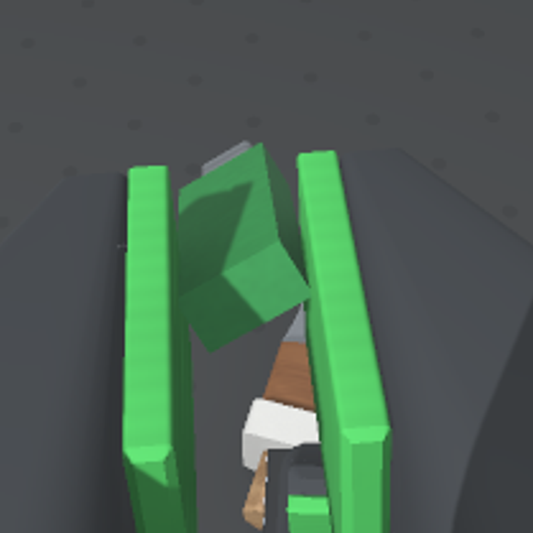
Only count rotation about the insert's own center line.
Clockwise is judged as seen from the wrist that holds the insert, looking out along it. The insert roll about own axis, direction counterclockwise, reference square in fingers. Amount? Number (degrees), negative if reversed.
+26.2
